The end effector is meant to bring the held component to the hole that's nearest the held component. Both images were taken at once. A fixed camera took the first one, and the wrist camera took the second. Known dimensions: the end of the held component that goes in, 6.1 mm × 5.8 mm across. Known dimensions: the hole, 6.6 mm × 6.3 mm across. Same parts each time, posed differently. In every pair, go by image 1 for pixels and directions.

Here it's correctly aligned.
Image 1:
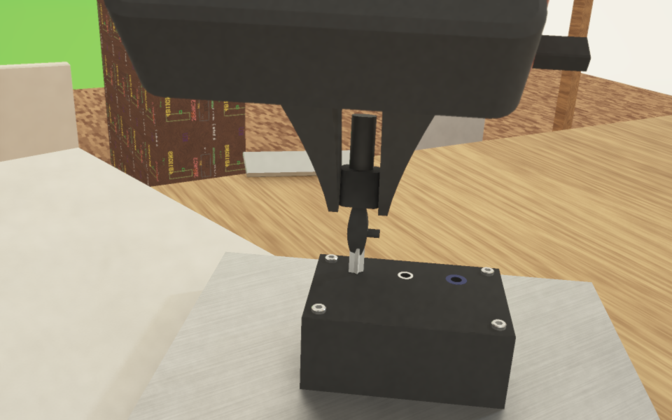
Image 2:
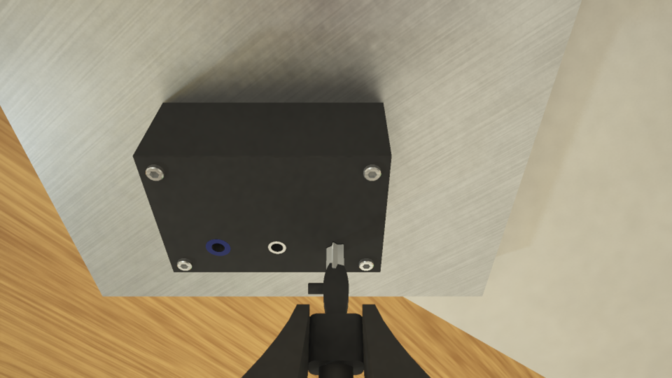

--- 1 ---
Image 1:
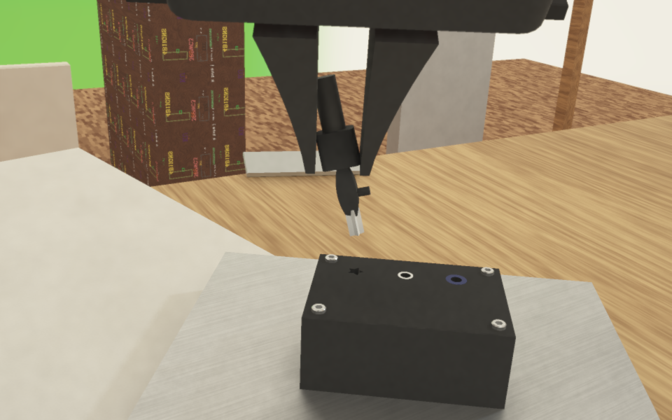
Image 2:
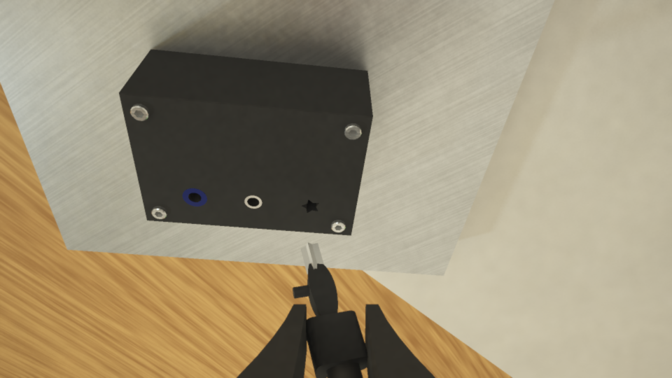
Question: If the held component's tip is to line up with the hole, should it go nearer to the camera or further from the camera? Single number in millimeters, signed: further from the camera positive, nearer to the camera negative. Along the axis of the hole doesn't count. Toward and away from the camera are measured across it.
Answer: -6.1
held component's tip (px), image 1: x=356, y=233

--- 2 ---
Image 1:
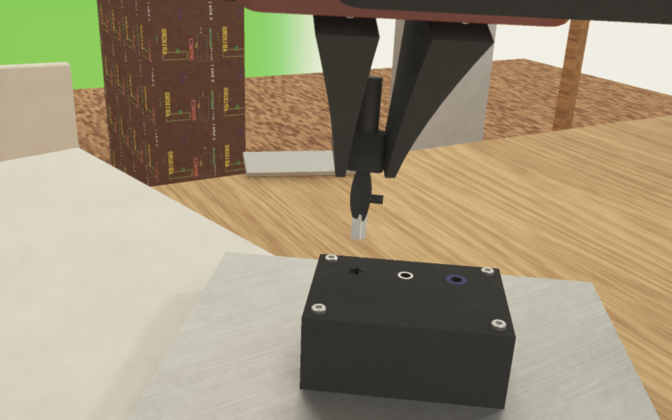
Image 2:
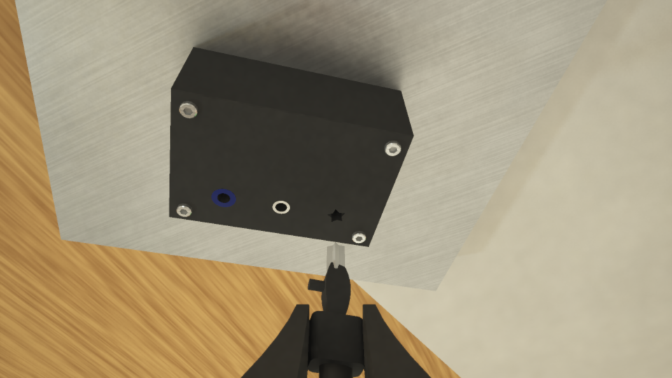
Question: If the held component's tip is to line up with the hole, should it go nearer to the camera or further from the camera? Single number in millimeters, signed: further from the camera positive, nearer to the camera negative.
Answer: -2.1
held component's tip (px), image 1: x=357, y=237
